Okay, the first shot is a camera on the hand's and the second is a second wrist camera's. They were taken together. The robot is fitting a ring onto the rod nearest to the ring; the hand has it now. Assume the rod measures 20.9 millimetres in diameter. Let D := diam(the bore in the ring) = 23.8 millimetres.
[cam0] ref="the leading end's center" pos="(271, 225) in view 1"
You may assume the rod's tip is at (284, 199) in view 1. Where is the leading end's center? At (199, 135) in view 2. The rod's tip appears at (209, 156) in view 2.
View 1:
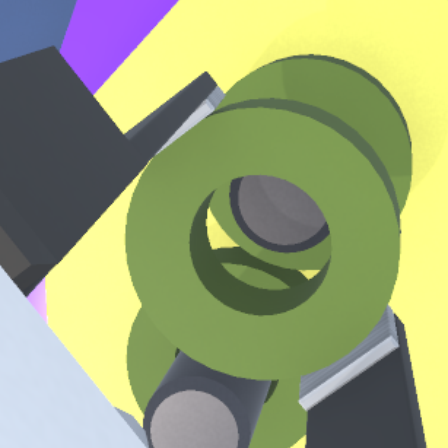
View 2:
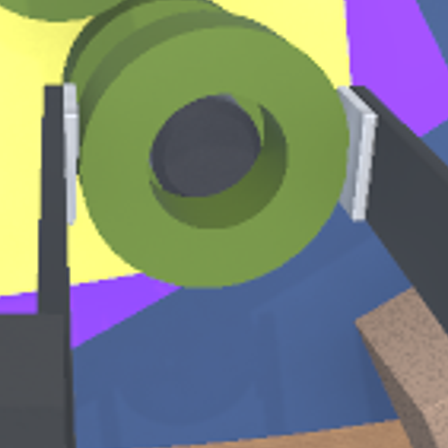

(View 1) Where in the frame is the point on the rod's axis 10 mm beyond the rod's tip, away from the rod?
(277, 211)

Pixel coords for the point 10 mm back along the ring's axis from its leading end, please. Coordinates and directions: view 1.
(264, 238)

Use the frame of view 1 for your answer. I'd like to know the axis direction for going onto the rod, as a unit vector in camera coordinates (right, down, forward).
[0.15, -0.10, 0.98]

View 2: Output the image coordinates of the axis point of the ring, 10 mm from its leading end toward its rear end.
(212, 153)

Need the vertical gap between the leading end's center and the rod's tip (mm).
1.3

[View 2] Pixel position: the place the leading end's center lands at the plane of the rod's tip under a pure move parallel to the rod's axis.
(198, 133)

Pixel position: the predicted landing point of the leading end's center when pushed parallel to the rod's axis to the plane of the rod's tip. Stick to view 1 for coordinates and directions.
(272, 223)

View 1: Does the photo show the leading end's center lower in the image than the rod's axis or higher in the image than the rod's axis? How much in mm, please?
4.5 mm lower

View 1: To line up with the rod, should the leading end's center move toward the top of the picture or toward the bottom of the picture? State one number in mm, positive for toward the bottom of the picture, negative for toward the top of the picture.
-4.5

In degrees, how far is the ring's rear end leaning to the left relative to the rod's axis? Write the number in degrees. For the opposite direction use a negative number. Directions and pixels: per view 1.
0
